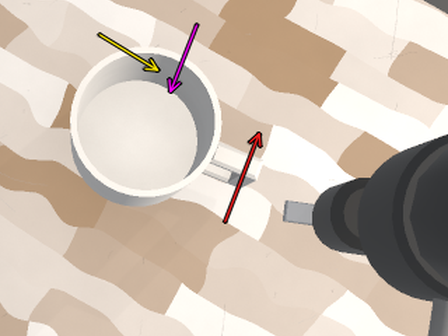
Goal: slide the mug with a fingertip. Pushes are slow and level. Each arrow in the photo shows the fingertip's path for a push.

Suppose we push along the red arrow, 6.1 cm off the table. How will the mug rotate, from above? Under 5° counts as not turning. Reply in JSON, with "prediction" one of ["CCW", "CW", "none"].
{"prediction": "CCW"}
